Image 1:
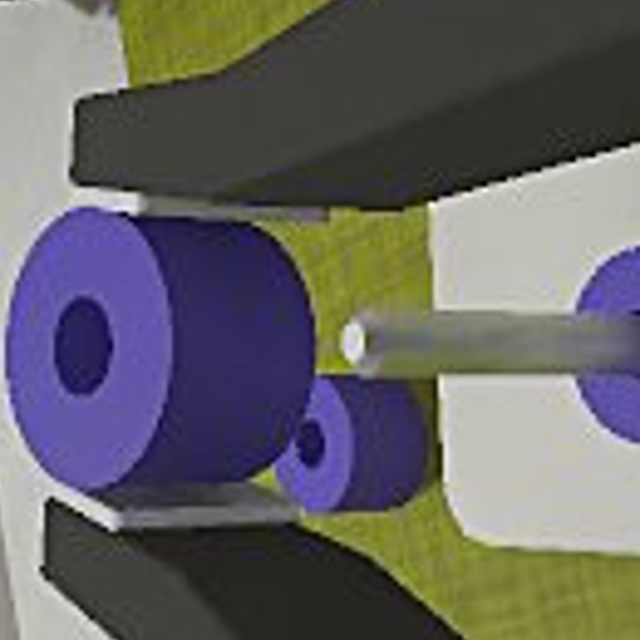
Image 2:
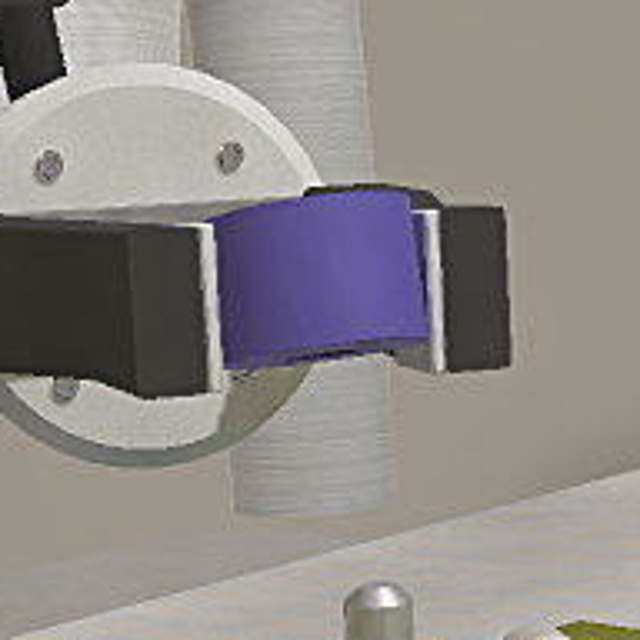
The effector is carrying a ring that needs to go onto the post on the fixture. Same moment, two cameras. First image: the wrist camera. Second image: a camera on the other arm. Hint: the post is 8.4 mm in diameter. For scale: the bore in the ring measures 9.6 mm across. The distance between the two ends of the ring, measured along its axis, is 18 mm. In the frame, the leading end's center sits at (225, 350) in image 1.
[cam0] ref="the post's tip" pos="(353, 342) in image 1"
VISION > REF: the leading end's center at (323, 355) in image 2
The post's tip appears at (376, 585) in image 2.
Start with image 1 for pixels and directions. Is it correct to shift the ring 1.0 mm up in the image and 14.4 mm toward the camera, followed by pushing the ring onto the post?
No. That move goes the wrong way. Swing the ring's back end 9° away from the camera, pivoting on its leading end. Shift the ring 1.0 mm up in the image and 14.4 mm away from the camera. Then guide it straight on.
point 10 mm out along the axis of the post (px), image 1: (284, 341)
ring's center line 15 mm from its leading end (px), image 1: (109, 347)
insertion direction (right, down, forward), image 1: [0.87, 0.04, 0.49]
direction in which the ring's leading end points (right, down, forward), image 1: [0.78, 0.06, 0.62]
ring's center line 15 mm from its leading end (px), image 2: (307, 238)
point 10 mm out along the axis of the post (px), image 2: (372, 503)
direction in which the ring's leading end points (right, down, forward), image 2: [0.14, 0.99, -0.04]
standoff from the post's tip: 27.3 mm
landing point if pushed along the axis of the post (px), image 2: (336, 566)
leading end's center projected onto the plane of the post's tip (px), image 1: (431, 351)
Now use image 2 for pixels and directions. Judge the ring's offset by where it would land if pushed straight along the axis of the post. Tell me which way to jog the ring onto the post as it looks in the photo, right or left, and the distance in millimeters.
Right, 4.9 millimeters
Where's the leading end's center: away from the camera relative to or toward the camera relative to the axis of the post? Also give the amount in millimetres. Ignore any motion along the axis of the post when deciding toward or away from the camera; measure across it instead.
away, 13.6 mm
